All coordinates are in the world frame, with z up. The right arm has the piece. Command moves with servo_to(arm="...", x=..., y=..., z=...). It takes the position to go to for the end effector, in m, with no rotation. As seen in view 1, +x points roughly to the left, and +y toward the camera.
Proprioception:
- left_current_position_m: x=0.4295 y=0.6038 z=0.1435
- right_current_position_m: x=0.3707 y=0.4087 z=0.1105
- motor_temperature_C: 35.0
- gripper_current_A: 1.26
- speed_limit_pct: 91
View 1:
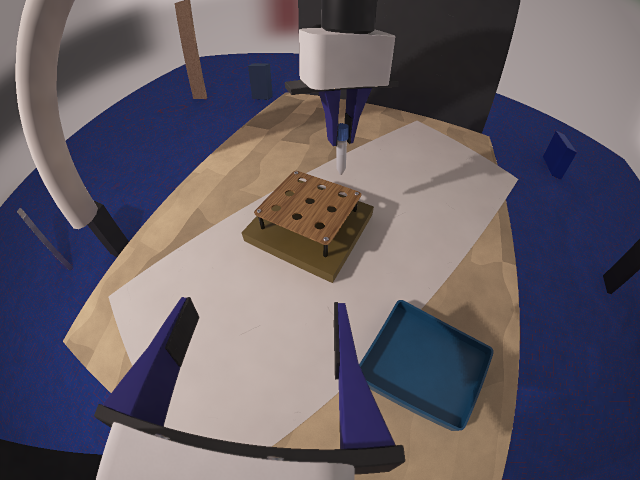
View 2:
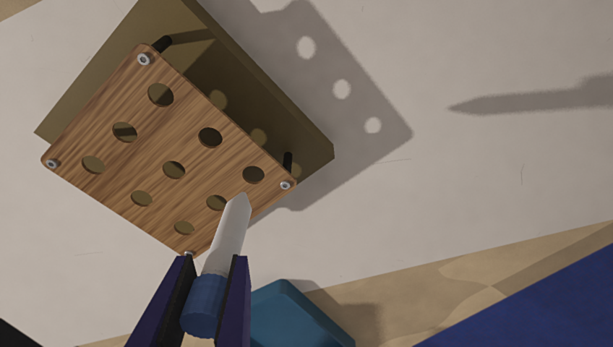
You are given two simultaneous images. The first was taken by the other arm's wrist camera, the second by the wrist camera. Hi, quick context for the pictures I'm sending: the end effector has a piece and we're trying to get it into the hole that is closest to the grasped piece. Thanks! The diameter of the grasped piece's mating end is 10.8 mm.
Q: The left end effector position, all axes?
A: x=0.4295 y=0.6038 z=0.1435
